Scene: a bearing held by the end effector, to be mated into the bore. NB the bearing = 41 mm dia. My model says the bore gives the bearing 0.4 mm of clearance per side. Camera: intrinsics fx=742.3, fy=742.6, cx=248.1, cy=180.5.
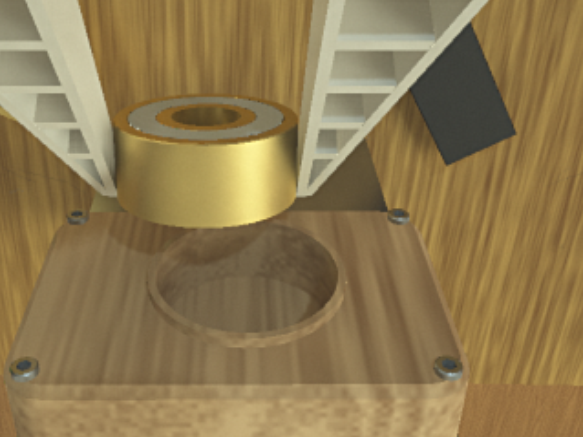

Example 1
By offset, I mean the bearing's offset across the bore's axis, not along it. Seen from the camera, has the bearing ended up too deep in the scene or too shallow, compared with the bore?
Too deep

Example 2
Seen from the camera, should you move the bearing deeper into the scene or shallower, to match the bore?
Shallower

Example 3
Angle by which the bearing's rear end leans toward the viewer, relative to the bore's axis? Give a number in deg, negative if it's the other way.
-10

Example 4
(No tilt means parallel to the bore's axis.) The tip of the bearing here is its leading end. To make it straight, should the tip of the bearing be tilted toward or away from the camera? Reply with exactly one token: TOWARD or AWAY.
AWAY

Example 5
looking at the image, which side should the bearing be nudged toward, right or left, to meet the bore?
right

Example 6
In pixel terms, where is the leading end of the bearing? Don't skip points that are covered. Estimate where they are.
(207, 191)

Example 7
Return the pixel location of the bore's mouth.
(246, 270)

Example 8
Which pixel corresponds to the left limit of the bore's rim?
(155, 272)

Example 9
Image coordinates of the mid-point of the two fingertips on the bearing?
(207, 179)

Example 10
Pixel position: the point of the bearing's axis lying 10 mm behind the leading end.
(206, 150)

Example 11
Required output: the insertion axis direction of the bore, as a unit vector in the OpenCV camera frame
[0.00, 0.86, 0.51]

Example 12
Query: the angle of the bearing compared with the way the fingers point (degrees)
42

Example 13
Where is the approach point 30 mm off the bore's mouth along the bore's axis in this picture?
(247, 155)

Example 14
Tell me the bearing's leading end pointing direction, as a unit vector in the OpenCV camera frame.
[0.00, 0.94, 0.35]

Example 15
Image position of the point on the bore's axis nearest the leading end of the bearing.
(246, 215)

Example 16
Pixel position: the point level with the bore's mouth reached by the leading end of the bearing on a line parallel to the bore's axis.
(208, 244)
